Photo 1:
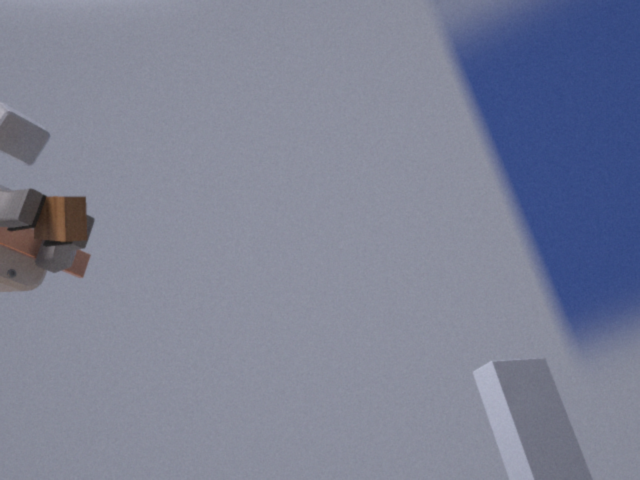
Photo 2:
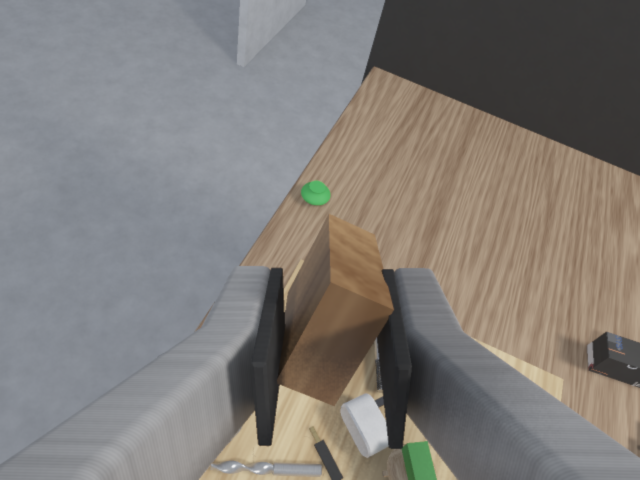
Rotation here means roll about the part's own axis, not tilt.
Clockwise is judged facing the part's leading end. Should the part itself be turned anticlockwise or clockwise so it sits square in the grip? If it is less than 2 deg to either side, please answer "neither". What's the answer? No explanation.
clockwise
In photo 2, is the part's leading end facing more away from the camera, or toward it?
away
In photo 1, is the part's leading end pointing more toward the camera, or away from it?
toward
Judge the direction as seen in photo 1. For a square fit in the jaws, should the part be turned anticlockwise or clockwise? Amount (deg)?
26 deg clockwise
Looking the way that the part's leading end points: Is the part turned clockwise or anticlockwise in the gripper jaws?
clockwise
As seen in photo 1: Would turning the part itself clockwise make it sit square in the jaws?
yes
